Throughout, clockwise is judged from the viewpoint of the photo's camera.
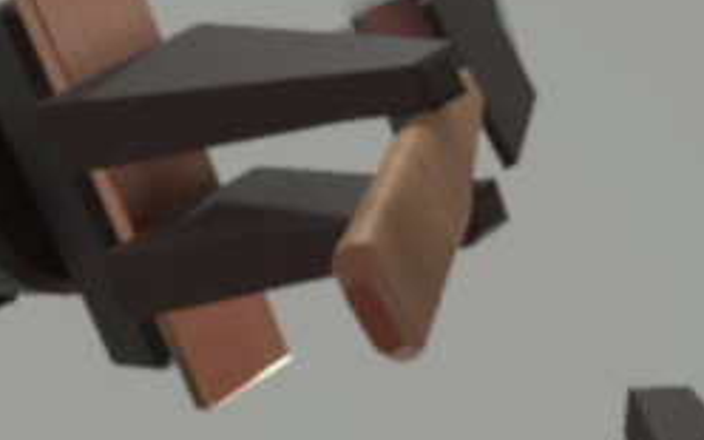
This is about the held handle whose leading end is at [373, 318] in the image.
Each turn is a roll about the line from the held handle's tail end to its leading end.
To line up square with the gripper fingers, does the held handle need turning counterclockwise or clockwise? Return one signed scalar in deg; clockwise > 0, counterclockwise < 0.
9
